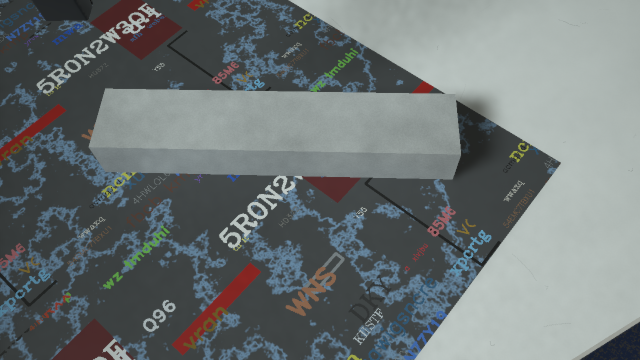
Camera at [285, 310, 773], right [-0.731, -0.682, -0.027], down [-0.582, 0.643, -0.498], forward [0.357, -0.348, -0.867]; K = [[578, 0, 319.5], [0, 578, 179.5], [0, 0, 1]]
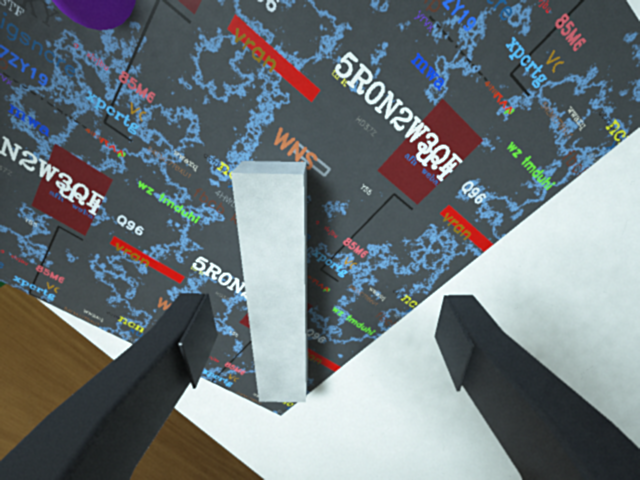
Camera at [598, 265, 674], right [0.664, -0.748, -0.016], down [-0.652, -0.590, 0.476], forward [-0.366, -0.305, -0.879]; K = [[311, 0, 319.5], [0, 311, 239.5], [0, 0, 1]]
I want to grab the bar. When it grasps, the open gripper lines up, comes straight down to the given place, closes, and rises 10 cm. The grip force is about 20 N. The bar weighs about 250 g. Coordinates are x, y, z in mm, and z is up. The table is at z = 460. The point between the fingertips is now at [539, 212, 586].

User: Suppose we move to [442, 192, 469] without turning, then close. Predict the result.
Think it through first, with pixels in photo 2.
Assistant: Open fingertips: [215, 296] and [315, 297]
Their height above the table: 9 mm
Way in: clear.
The fingers overlap it by 20 mm from their tips.
Width at the pads: 43 mm
Once gripped, the pads press on it head-on.
Weight: about 250 g
Center of mass: [279, 300], 1 mm horizontally from the middle of where it's gripped
The pads can hold that.
Answer: It's held firmly, and lifts cleanly.

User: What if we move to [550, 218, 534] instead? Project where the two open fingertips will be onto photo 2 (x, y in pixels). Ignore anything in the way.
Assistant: [246, 225] and [414, 225]

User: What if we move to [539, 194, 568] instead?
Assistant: [260, 308] and [451, 309]

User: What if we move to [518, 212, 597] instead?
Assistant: [173, 367] and [402, 369]

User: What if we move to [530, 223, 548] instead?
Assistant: [207, 257] and [382, 258]

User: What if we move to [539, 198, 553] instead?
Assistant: [260, 283] and [435, 283]

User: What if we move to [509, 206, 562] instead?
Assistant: [205, 321] and [379, 322]

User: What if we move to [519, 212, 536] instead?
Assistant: [222, 272] and [378, 272]

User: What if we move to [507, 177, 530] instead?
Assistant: [262, 310] and [401, 311]
